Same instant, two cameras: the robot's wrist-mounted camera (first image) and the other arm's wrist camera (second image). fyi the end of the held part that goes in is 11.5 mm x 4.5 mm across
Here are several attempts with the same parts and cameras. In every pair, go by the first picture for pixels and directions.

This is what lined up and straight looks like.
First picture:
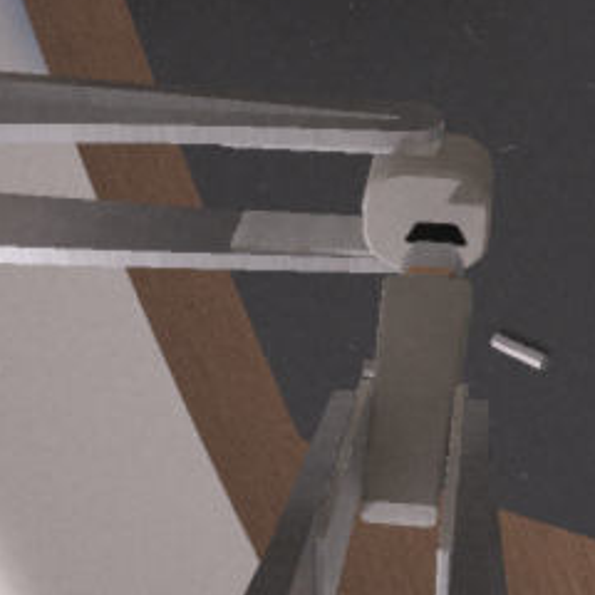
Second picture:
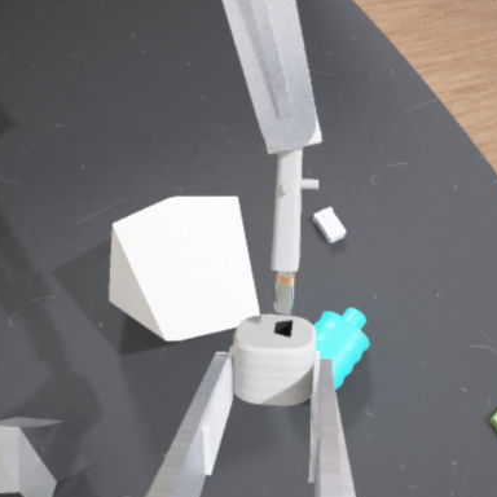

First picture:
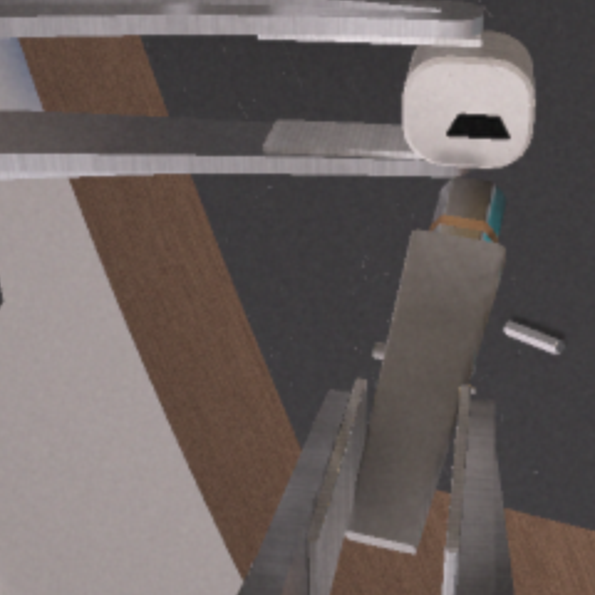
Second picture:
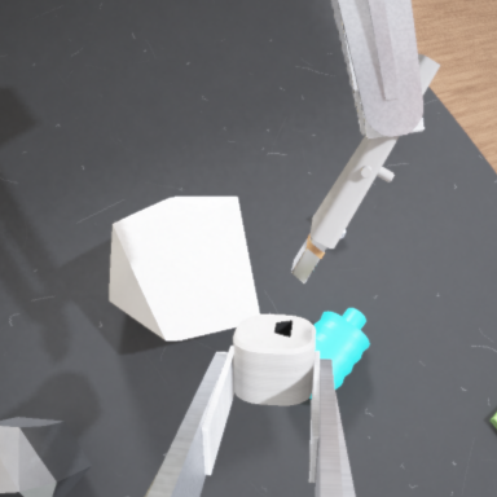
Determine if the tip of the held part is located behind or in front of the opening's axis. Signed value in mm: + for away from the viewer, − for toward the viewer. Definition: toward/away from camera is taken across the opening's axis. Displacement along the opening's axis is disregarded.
+3.7

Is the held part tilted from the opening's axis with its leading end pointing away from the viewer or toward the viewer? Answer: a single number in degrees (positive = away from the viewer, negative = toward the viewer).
-26.3
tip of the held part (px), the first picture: (474, 186)
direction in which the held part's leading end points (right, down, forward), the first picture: [0.22, -0.82, 0.53]

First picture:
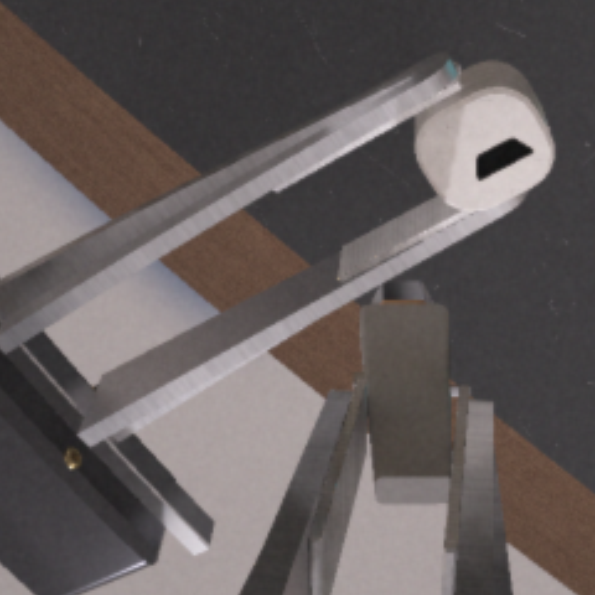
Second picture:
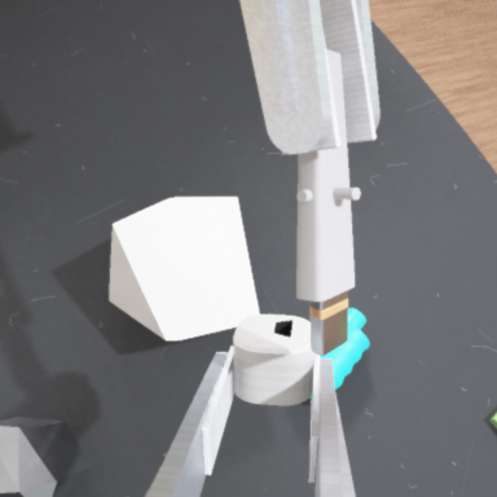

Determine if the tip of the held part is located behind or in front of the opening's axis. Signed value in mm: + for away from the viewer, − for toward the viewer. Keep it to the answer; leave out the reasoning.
+22.5

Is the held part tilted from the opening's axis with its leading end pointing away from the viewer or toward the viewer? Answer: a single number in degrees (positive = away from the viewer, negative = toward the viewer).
+6.4
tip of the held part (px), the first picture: (402, 291)
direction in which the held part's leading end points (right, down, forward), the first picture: [-0.07, -0.37, 0.92]
